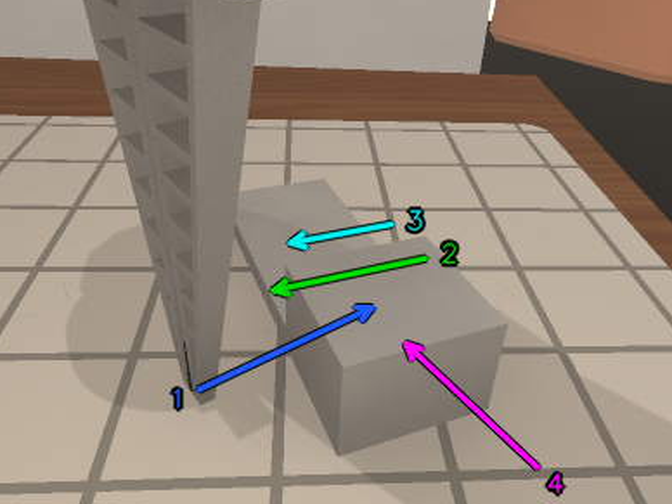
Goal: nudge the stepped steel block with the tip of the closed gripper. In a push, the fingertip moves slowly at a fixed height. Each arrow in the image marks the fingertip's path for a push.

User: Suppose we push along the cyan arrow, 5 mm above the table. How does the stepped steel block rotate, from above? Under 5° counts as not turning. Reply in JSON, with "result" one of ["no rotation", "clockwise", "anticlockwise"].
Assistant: {"result": "anticlockwise"}
